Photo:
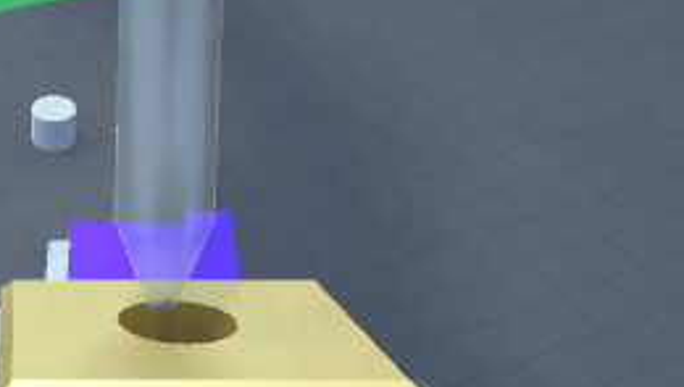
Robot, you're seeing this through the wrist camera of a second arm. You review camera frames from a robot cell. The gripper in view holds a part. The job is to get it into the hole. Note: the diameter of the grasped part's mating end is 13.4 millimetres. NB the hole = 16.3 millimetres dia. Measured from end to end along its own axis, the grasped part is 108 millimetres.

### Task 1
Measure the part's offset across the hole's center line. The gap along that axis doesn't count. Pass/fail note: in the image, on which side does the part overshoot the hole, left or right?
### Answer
Left
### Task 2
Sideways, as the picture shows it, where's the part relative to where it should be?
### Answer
Too far left
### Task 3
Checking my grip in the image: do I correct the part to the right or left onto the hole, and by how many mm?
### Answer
Right, 2.3 mm
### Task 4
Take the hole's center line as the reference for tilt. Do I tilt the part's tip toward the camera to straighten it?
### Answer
No.
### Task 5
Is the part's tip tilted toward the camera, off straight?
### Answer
Yes.
